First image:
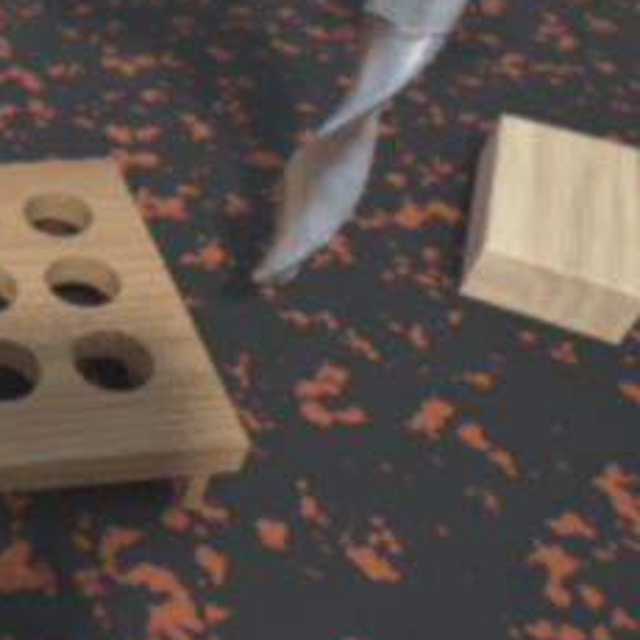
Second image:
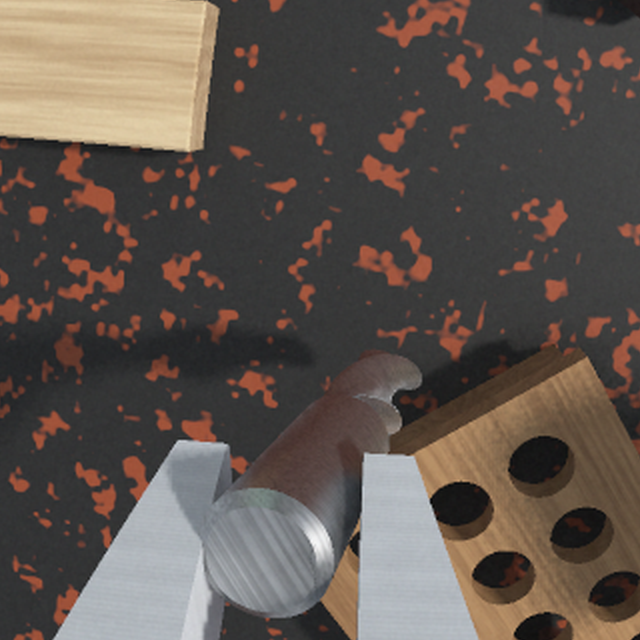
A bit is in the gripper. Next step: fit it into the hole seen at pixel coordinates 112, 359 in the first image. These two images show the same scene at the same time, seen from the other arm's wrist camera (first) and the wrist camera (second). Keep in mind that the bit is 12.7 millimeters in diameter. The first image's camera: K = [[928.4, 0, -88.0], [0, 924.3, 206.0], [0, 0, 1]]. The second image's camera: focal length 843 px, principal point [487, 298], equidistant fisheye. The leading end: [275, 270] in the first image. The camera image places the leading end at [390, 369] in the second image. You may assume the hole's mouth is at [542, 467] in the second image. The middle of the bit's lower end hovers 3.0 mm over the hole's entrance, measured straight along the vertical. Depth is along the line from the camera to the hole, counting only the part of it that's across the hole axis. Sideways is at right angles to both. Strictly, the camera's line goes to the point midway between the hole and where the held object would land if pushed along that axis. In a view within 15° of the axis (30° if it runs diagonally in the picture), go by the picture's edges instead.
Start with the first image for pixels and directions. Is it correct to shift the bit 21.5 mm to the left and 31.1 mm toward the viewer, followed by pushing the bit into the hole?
No. Swing the bit's back end 6° to the left and 8° toward the viewer, pivoting on its leading end. Then make that move, and push it straight in.
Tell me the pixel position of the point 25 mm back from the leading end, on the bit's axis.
[335, 154]
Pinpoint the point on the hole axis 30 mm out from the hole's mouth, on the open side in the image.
[144, 223]
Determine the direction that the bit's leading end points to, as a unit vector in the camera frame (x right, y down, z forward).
[-0.18, 0.81, 0.56]
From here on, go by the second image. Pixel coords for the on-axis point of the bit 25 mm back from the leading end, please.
[370, 399]
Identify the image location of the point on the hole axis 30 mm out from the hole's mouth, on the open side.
[573, 537]
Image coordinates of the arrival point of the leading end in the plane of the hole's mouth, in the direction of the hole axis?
[390, 364]
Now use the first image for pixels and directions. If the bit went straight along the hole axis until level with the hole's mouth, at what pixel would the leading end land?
[271, 282]
